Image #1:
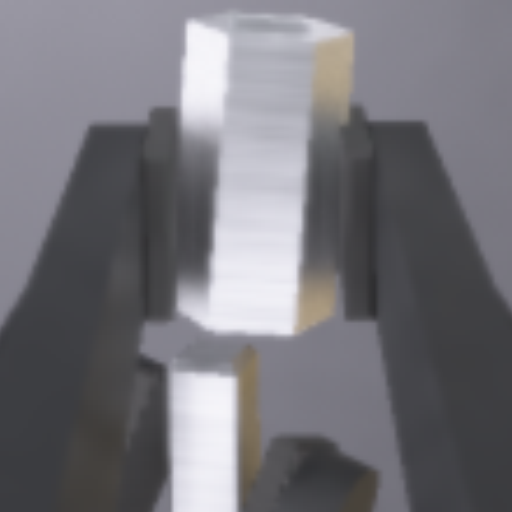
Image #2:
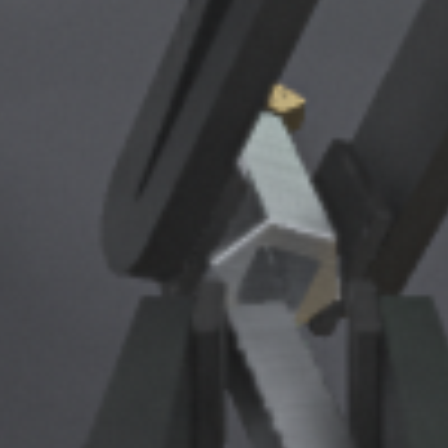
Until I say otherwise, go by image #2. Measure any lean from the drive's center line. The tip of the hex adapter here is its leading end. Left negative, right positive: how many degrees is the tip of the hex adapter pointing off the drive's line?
-3.1°
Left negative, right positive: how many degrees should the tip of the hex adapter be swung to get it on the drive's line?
3.1°
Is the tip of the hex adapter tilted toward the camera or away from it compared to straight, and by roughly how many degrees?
Toward the camera, 4.6°
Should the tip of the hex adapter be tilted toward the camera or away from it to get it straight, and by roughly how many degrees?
Away from the camera, 4.6°
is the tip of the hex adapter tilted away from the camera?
no
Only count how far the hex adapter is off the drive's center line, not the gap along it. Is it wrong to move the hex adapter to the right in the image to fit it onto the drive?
Yes
